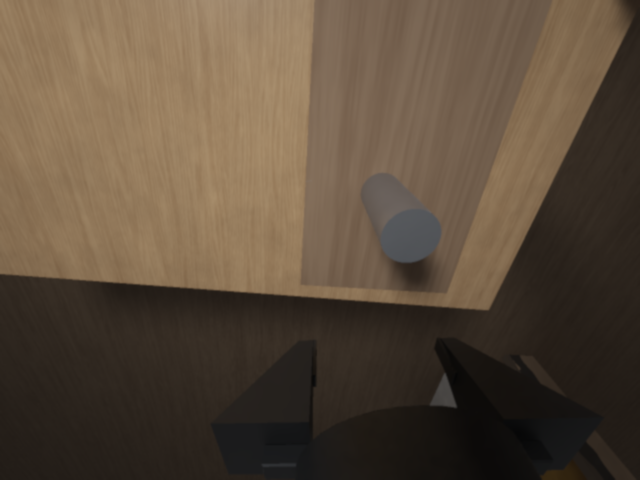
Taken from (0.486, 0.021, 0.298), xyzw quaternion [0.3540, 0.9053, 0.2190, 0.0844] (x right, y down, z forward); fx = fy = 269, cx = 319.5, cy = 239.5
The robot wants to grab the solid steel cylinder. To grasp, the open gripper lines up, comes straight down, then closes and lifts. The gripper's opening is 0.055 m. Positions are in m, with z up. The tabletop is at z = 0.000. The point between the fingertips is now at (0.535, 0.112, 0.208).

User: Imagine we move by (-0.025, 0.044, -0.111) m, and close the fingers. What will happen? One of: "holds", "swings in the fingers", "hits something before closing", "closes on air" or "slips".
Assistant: slips

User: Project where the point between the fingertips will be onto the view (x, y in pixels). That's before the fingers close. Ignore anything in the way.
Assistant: (406, 252)

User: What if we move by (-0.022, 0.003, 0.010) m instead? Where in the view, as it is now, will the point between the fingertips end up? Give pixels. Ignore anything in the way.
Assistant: (427, 341)

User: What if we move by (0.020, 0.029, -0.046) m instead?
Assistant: (365, 326)
